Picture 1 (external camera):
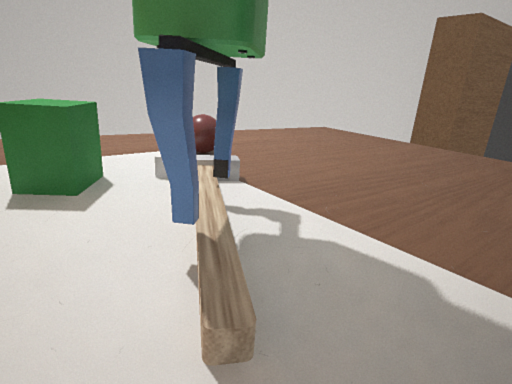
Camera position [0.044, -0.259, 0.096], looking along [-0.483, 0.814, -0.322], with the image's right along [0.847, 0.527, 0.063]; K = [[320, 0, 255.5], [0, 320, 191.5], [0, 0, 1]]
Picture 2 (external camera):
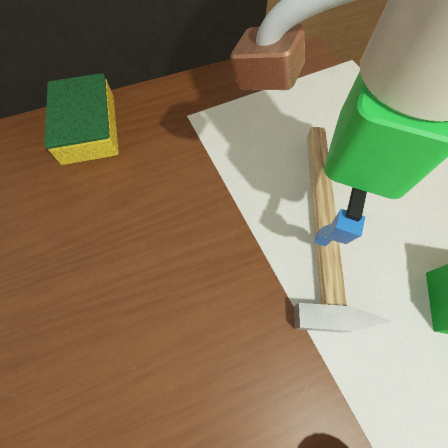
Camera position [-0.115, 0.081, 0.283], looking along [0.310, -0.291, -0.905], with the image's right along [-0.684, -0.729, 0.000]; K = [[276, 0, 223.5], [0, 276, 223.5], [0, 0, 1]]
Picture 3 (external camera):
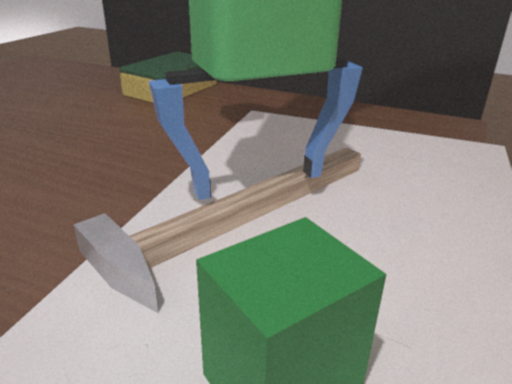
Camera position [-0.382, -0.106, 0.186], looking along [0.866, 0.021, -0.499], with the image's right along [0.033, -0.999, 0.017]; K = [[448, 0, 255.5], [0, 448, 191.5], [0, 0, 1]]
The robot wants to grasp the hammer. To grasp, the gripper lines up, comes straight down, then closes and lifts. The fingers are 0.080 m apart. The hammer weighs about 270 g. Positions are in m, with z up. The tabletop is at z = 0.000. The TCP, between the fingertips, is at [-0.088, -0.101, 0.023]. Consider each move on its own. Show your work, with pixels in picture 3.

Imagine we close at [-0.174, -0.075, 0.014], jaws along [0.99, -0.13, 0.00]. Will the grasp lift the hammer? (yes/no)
Open fingertips: [193, 313] and [226, 227]
Their height above the table: 0.014 m
Way in: clear.
Between the pads: nothing. They close 0.009 m to the side of it.
Answer: no

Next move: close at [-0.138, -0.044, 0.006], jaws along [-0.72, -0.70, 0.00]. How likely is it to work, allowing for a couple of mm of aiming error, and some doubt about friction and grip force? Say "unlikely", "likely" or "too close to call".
Open fingertips: [142, 214] and [208, 268]
Their height above the table: 0.006 m
Way in: clear.
The fingers overlap it by 0.010 m from their tips.
Width at the pads: 0.018 m
Once gripped, the pads press on it head-on.
Weight: about 270 g
Center of mass: [141, 245], 0.022 m horizontally from the middle of where it's gripped
The pads can hold that.
Answer: likely

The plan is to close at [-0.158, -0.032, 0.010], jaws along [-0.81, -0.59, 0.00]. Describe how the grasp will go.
Open fingertips: [124, 222] and [174, 288]
Their height above the table: 0.010 m
Way in: clear.
The fingers overlap it by 0.006 m from their tips.
Width at the pads: 0.020 m
Once gripped, the pads press on it head-on.
Weight: about 270 g
Center of mass: [141, 245], 0.002 m horizontally from the middle of where it's gripped
The pads can hold that.
Answer: It's held firmly, and lifts cleanly.

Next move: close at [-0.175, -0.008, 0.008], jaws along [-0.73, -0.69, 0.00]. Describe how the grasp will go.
Open fingertips: [73, 240] and [132, 307]
Their height above the table: 0.008 m
Way in: clear.
The fingers overlap it by 0.014 m from their tips.
They meet a corner or a slope.
That's too steep for friction to hold.
Answer: It slips out as the fingers close.

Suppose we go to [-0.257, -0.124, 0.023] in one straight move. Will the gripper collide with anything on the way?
Path of the gripper's tip: [259, 183] to [301, 378]
Height above the table: 0.023 m to 0.023 m
After 0.126 m, a finger hits the block at [213, 311].
Answer: Yes.

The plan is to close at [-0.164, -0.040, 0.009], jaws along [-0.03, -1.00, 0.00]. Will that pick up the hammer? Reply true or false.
Open fingertips: [94, 256] and [221, 263]
Their height above the table: 0.009 m
Way in: a finger hits the hammer at [94, 235].
Answer: false

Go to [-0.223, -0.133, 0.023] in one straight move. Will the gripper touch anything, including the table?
Path of the gripper's tip: [259, 183] to [316, 319]
Height above the table: 0.023 m to 0.023 m
After 0.121 m, a finger hits the block at [237, 301].
Answer: Yes.

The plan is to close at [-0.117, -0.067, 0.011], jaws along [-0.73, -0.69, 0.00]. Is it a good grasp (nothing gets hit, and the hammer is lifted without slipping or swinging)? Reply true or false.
Open fingertips: [179, 195] and [246, 243]
Their height above the table: 0.011 m
Way in: clear.
The fingers overlap it by 0.005 m from their tips.
Width at the pads: 0.018 m
Once gripped, the pads press on it head-on.
Weight: about 270 g
Center of mass: [141, 245], 0.052 m horizontally from the middle of where it's gripped
The pads can hold that.
Answer: true
